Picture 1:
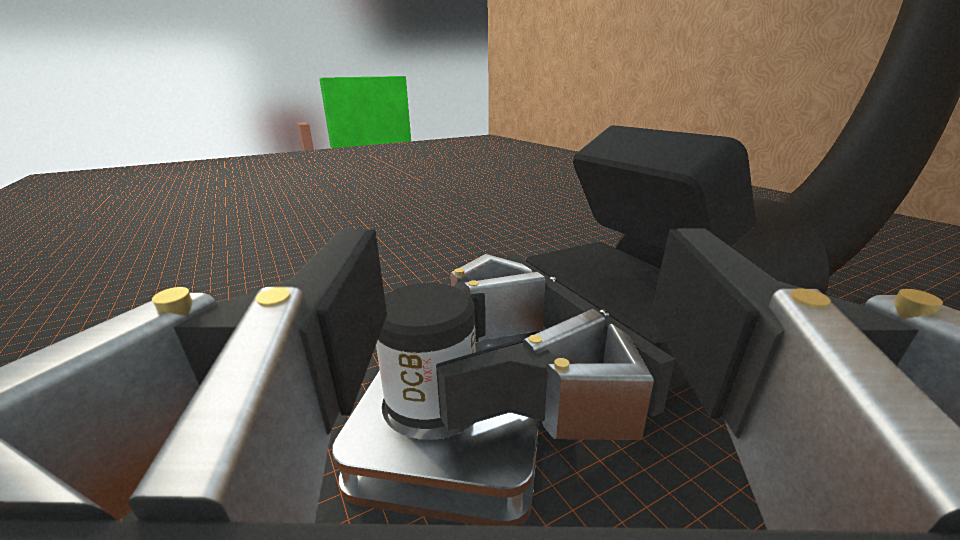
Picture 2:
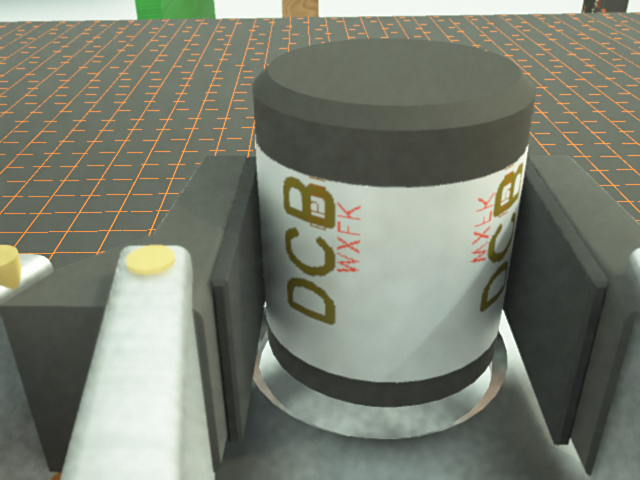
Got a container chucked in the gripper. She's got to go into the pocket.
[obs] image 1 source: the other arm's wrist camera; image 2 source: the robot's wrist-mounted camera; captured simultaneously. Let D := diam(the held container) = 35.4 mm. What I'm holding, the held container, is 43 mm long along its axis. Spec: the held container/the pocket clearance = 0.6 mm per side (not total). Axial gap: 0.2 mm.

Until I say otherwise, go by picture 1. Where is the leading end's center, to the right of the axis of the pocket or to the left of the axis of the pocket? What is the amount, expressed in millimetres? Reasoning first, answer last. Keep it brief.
Leading end at (431, 399), pocket at (434, 400)
Gap along the axis ≈ 0.2 mm
Pushed straight in, it lands at (431, 399)
Its miss has a component of 3.1 px left
Scale that way ≈ 2.59 px/mm
Offset = 3.1 / 2.59 = 1.2 mm
=> 1.2 mm left
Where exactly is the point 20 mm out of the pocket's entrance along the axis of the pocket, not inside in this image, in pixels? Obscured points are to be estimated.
(431, 357)
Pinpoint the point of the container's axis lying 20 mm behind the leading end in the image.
(427, 356)
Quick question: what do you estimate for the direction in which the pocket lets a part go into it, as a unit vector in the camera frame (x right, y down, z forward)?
[0.02, 0.90, 0.44]
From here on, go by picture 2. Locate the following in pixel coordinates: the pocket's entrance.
(374, 341)
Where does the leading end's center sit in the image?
(379, 336)
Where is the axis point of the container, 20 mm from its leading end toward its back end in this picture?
(384, 225)
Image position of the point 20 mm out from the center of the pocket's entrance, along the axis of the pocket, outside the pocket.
(379, 229)
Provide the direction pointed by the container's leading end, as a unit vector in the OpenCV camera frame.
[0.01, 0.87, 0.49]
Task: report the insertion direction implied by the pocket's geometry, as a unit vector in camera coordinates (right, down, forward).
[0.01, 0.87, 0.49]
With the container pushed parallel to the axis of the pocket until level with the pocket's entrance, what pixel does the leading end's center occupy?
(379, 337)
